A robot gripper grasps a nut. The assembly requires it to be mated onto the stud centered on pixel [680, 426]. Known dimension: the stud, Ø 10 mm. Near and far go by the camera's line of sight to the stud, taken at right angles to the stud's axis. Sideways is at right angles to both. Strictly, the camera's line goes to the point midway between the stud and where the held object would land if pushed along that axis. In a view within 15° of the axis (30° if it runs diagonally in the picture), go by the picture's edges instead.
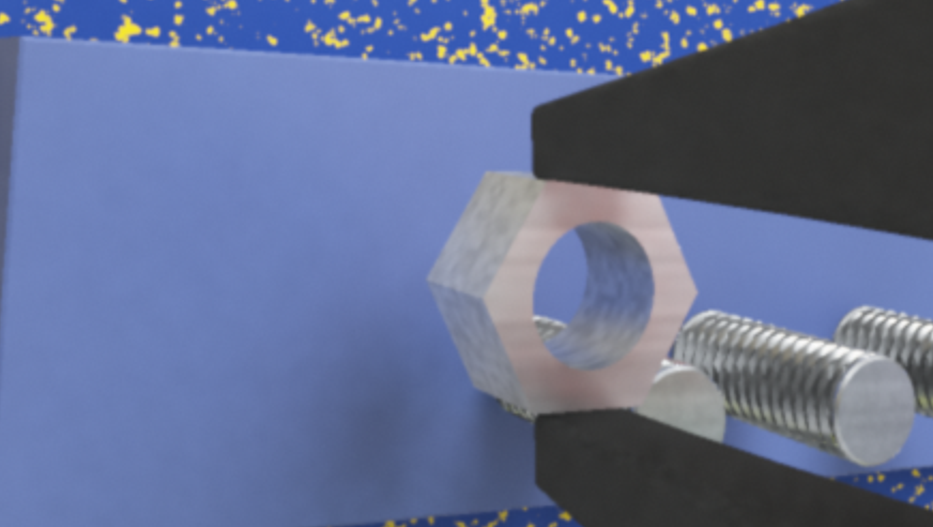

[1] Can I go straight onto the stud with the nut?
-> No. Tilt the nut's back end 2° toward the camera, pivoting on its leading end. Shift the nut 7.1 mm down in the image and 18.2 mm away from the camera. Then guide it straight on.
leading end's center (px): (530, 277)
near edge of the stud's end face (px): (635, 411)
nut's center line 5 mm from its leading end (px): (567, 287)
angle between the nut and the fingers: 2°
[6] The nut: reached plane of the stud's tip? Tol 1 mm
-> yes
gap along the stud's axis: 0.5 mm
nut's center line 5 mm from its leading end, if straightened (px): (565, 286)
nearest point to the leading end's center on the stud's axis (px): (684, 427)
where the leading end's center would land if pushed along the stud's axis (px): (527, 276)
